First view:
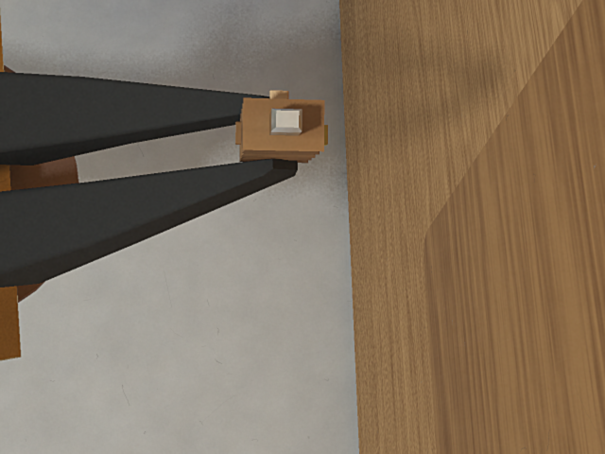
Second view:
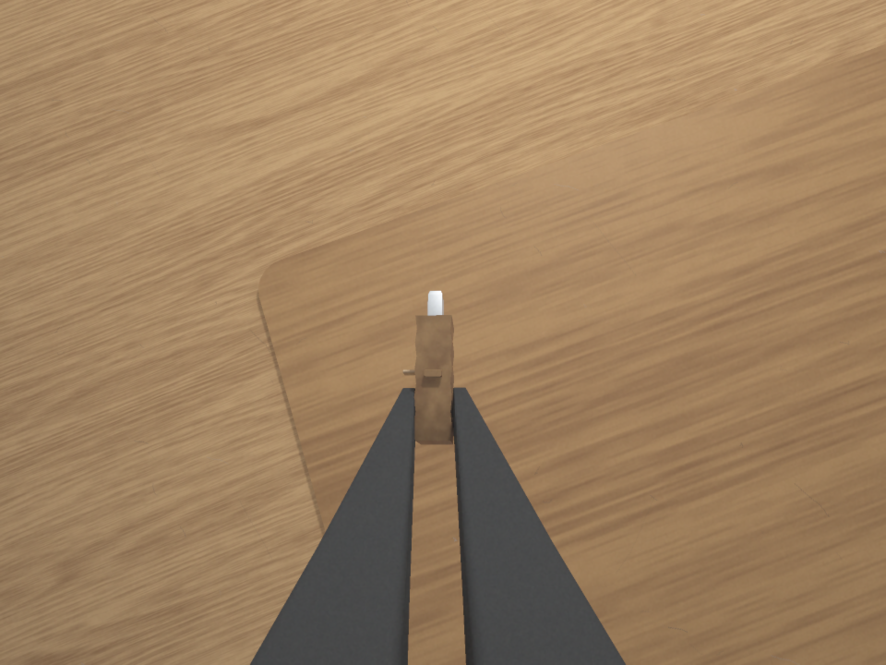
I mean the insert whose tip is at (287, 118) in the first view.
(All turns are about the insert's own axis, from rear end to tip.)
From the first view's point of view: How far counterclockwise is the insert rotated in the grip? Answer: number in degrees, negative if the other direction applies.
-4

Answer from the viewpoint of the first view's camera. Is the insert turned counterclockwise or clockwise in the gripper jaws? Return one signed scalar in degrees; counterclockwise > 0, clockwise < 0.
-4

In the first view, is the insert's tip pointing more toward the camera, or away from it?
toward

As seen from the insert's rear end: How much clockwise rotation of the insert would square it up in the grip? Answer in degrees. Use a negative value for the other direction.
+4

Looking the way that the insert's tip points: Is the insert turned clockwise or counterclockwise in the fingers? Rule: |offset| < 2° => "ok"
counterclockwise
